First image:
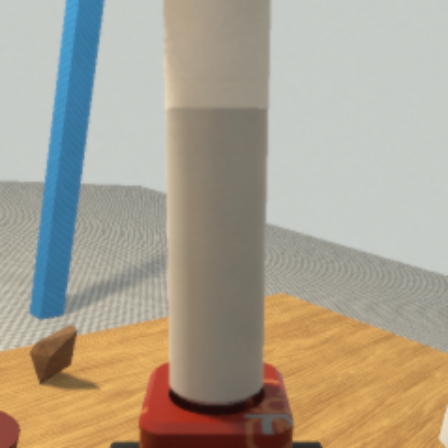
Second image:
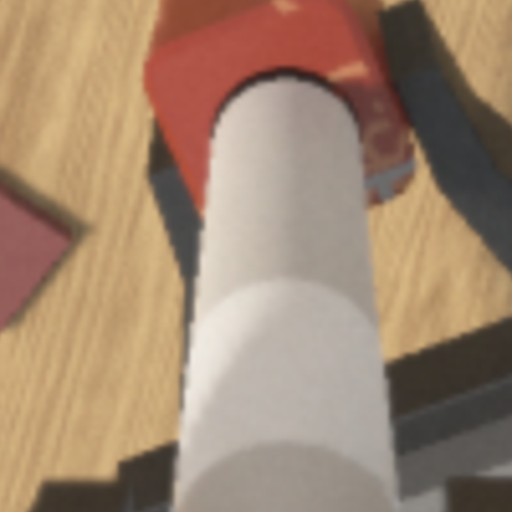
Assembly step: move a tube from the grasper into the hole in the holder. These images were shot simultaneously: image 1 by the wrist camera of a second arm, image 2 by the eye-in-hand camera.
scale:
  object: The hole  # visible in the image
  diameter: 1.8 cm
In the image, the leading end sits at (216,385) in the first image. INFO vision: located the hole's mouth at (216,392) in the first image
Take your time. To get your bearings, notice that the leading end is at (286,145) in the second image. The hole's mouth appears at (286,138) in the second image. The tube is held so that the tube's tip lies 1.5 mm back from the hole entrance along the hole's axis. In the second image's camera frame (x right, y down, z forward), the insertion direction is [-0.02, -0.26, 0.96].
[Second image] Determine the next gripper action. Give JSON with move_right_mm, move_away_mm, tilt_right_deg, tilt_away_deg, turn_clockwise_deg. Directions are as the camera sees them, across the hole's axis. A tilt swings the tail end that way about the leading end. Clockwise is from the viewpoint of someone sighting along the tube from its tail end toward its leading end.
{"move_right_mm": 0.0, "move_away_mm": -0.3, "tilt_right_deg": 0, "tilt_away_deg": 0, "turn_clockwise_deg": 0}
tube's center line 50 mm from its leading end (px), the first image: (216,108)
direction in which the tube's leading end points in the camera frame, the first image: [0.00, 0.98, 0.22]
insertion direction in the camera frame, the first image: [0.00, 0.98, 0.21]
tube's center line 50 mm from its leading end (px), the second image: (286,368)
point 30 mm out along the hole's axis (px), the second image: (285,253)
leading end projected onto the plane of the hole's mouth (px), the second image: (286,140)
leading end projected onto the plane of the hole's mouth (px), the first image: (216,393)
